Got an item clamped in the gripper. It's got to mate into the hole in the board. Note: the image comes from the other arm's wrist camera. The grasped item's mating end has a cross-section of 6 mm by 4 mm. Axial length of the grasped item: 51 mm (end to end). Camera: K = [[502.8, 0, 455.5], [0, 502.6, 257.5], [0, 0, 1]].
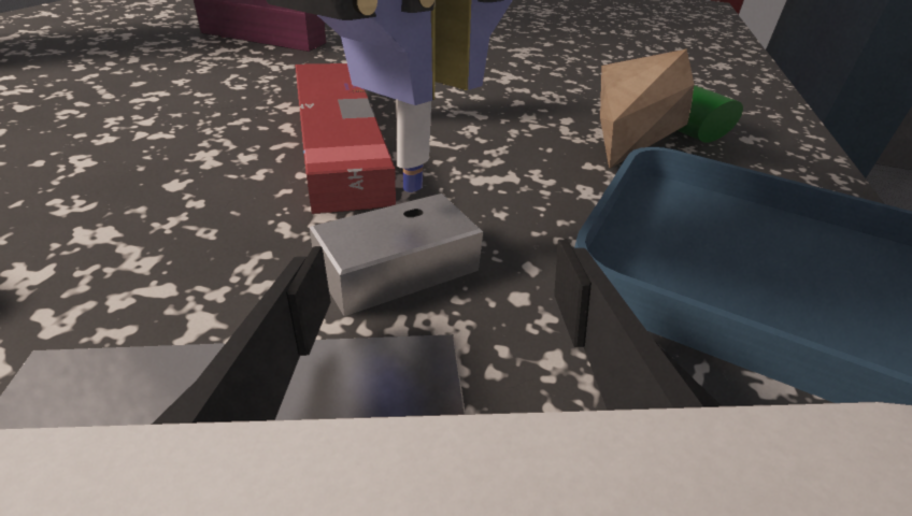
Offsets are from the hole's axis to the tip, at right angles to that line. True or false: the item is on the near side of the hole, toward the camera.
False
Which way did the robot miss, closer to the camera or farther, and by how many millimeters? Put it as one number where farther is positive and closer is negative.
+2 mm
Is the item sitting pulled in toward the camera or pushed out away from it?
Pushed out away from the camera, 2 mm.
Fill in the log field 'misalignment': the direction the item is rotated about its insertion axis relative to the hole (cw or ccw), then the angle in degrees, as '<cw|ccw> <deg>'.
ccw 16
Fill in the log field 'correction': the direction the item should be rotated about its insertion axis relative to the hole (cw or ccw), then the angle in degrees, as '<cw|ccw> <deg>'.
cw 16
